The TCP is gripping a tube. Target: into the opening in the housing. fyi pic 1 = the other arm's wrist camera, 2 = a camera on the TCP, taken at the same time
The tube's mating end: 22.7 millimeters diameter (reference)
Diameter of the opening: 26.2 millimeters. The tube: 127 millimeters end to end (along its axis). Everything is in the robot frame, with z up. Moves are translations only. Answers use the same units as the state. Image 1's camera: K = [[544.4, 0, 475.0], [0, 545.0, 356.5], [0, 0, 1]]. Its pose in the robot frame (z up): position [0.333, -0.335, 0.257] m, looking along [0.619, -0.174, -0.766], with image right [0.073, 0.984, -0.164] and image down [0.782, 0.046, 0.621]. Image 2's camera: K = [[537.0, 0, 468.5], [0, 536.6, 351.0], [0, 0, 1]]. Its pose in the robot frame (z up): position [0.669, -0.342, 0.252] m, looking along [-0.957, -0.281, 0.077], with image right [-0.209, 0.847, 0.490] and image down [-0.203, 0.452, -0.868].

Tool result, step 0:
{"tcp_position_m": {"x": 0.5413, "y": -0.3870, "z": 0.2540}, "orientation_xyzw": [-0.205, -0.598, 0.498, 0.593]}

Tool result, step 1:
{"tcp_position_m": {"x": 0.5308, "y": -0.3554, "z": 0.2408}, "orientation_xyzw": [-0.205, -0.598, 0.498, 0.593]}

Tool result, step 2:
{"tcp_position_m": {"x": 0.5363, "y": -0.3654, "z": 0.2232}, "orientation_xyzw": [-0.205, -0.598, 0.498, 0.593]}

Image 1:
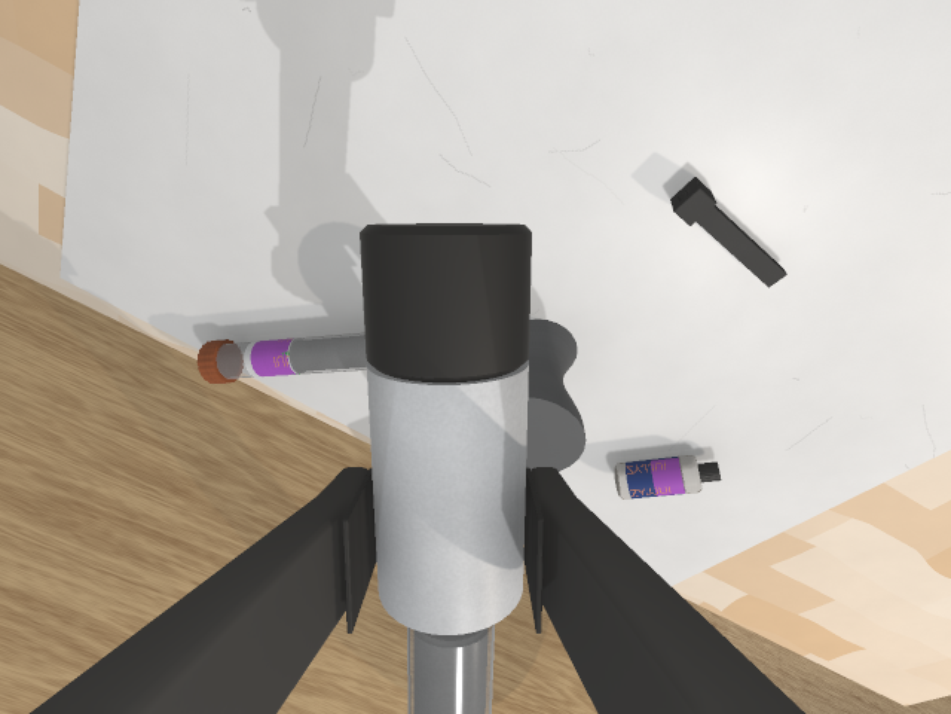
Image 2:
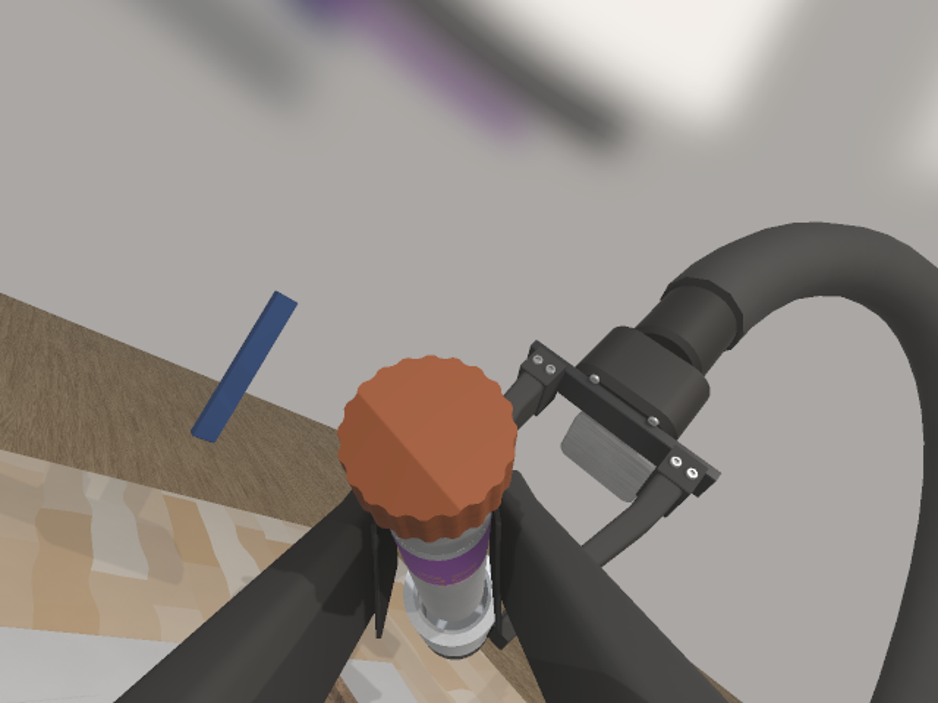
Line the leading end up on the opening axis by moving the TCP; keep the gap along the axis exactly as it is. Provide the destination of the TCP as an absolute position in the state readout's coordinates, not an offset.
{"x": 0.5363, "y": -0.3653, "z": 0.2233}
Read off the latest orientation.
[-0.205, -0.598, 0.498, 0.593]
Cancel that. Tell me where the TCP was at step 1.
{"x": 0.5308, "y": -0.3554, "z": 0.2408}
